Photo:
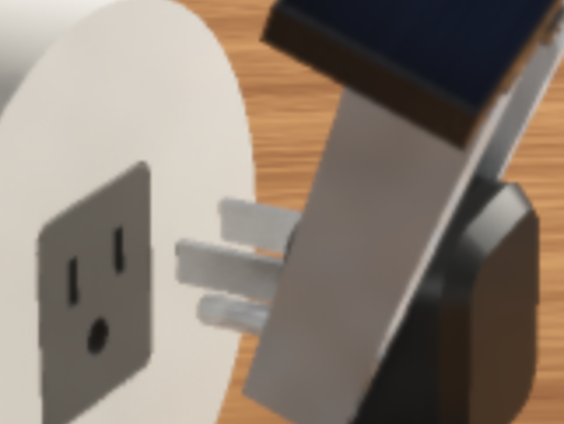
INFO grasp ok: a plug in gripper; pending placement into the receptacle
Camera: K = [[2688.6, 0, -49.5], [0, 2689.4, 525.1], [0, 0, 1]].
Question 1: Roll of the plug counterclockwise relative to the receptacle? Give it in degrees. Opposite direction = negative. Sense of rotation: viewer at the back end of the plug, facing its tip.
6.6
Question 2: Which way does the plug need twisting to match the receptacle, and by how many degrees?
Clockwise, 6.6°
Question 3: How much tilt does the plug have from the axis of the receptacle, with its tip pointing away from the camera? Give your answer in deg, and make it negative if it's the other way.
-0.7
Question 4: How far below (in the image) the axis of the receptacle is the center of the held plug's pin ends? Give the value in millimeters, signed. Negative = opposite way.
-7.0
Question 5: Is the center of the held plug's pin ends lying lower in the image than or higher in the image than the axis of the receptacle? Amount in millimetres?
Higher, 7.0 mm
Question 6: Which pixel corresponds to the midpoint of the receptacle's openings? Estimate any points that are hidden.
x=97, y=299
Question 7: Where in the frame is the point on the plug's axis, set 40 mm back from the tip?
x=467, y=327
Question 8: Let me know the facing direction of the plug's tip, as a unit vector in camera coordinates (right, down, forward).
[-0.84, -0.23, 0.50]
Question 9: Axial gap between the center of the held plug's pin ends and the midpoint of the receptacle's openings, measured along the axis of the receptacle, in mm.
16.0 mm
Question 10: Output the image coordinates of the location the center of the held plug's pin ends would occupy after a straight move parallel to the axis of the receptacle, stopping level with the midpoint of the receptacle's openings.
x=103, y=250
